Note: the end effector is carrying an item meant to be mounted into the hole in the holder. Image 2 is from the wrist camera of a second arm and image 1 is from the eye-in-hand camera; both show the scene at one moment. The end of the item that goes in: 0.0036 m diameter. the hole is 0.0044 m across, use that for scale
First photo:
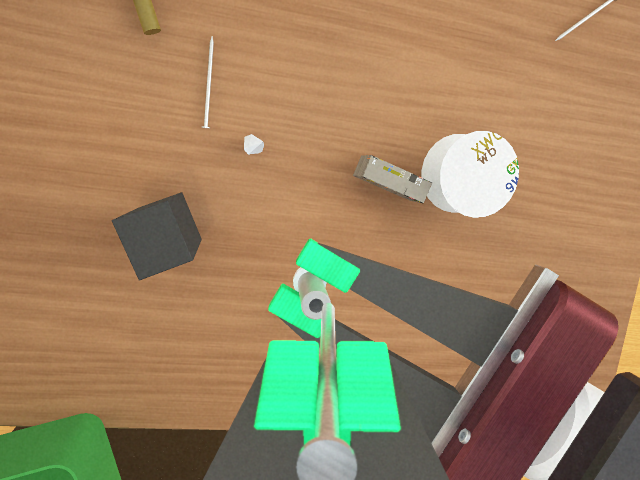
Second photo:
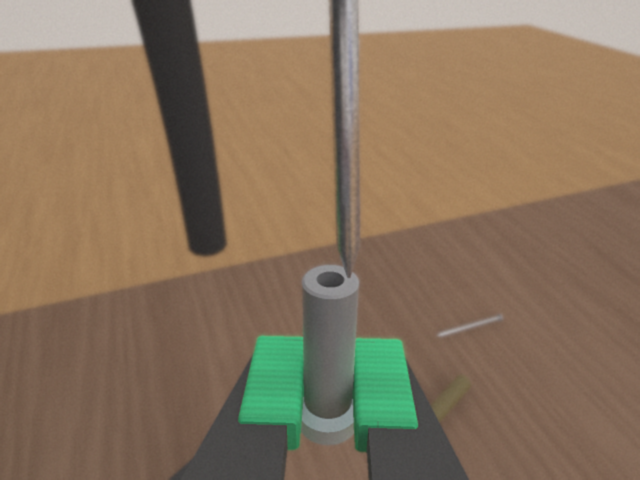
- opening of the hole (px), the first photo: x=316, y=305
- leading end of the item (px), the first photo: x=328, y=303
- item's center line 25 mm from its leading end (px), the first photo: x=327, y=332
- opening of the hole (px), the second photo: x=330, y=279
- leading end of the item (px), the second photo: x=348, y=277
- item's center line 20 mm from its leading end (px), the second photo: x=346, y=146
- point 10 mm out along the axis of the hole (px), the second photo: x=331, y=223
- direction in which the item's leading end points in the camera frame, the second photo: [0.04, 0.91, 0.42]
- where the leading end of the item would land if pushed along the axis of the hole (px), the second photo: x=348, y=288
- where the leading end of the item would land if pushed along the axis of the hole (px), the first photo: x=327, y=301
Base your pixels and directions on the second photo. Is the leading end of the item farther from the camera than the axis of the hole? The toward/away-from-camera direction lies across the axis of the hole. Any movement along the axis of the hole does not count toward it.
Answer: no
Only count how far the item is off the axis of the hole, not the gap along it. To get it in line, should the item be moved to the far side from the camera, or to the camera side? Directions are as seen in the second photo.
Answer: To the far side from the camera, 2 mm.
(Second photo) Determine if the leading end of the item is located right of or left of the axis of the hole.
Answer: right
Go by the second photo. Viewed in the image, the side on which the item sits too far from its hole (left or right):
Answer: Right
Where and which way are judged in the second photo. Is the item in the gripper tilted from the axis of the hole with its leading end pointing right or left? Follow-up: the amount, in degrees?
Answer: 3° right
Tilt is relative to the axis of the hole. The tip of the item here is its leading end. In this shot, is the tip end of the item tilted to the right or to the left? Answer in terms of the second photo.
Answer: It's tilted to the right.
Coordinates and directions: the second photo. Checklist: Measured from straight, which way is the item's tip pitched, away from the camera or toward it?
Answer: The tip is pitched 5° toward the camera.
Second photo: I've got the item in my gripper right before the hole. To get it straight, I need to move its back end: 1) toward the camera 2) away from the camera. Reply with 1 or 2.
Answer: 1
